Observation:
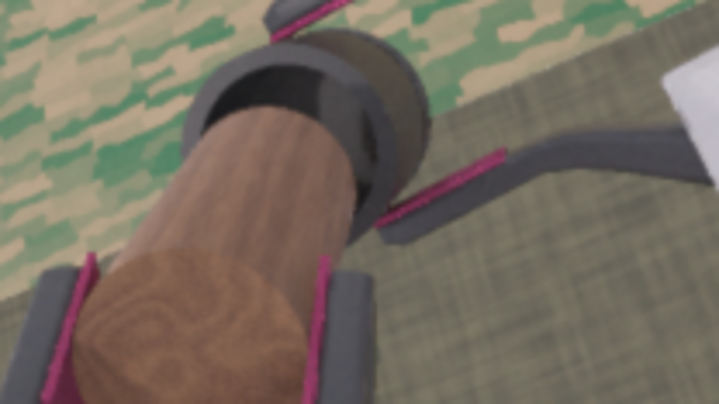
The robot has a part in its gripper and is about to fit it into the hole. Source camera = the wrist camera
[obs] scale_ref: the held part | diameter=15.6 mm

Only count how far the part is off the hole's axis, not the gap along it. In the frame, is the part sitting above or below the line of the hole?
Below
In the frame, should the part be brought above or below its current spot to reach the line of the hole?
Above
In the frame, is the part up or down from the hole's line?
It's down from the line in the frame.
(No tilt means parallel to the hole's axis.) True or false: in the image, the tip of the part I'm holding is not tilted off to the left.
False
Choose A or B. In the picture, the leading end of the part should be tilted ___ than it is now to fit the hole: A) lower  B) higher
A
